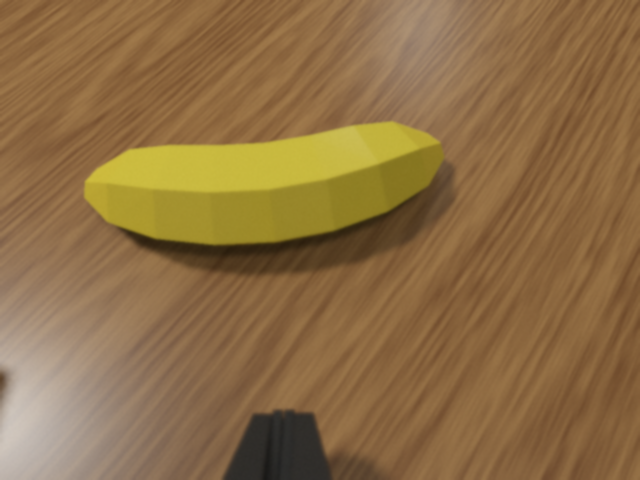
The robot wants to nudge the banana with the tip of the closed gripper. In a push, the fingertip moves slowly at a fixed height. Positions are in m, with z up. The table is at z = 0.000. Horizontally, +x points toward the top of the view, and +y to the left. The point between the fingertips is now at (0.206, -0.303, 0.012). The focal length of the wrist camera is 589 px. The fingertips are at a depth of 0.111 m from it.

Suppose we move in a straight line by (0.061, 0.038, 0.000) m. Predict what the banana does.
It slides, and turns clockwise by about 20° (seen from above).

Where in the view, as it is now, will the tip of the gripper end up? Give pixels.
(137, 182)

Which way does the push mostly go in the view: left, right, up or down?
up

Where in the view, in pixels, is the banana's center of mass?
(269, 186)
